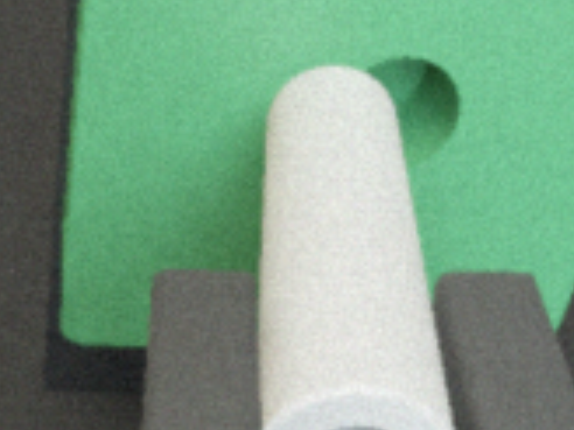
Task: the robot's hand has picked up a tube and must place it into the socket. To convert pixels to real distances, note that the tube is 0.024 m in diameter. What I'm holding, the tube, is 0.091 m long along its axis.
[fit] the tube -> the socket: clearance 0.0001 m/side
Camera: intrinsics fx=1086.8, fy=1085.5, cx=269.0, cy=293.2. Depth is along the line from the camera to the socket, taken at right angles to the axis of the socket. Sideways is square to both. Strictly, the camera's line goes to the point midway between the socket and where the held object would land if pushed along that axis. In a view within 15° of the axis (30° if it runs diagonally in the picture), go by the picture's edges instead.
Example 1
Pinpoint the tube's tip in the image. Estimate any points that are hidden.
x=331, y=127

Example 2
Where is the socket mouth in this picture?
x=398, y=115

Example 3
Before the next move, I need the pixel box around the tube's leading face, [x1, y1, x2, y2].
[267, 66, 396, 183]

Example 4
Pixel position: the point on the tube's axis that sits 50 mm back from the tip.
x=342, y=275

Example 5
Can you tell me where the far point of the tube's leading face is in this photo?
x=355, y=179

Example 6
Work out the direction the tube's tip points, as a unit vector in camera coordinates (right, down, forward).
[0.02, -0.57, 0.82]

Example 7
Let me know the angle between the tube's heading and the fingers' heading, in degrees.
6 degrees

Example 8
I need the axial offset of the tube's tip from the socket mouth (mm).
3.6 mm

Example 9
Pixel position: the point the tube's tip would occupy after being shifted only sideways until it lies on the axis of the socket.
x=402, y=124

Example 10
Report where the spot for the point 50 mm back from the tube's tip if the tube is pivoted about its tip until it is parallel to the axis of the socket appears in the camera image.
x=394, y=286

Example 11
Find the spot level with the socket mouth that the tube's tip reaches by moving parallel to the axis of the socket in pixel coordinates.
x=328, y=117

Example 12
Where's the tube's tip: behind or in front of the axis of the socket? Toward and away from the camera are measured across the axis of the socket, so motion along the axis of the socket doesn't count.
in front

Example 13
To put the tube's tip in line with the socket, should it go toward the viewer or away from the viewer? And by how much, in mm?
away, 6.1 mm

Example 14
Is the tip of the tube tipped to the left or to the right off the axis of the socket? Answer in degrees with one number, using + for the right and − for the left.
7

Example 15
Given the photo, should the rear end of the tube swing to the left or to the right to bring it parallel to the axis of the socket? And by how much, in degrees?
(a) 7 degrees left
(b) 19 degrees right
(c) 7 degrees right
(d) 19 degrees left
c

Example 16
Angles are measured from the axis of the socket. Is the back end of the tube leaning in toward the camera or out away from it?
toward
